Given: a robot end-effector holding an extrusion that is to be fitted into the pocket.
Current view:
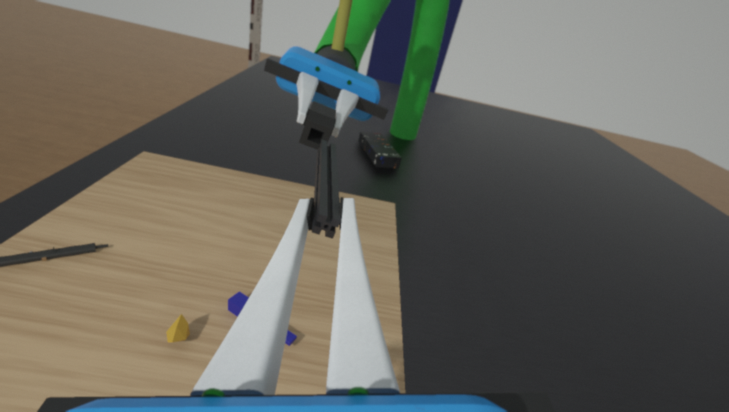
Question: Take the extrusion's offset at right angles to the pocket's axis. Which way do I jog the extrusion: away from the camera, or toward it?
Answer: away

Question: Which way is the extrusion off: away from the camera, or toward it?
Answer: toward

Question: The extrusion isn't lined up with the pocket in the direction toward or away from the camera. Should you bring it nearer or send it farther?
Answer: Farther

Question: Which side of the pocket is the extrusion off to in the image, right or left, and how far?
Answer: Right, 10 mm

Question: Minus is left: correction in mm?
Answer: -10 mm

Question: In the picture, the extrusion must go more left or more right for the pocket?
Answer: More left

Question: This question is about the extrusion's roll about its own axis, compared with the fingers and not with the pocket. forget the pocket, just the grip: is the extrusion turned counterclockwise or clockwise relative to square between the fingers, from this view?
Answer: clockwise

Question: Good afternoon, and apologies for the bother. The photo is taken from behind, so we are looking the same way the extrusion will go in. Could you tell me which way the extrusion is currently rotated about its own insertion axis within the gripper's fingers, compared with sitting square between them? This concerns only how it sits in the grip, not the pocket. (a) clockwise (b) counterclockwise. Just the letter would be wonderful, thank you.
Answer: a

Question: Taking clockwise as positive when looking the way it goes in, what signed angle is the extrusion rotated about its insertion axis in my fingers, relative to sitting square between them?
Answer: 25°

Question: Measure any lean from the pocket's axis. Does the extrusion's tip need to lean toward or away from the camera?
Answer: It needs to lean toward the camera.

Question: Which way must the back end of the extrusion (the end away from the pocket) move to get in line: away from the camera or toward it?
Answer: Away from the camera

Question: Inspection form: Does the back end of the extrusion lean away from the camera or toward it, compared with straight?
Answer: The back end leans 6° toward the camera.

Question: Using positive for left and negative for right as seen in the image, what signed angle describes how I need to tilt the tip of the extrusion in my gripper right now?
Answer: -3°

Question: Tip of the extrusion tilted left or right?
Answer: Left

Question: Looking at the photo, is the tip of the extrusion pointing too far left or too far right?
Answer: It's pointing too far left.
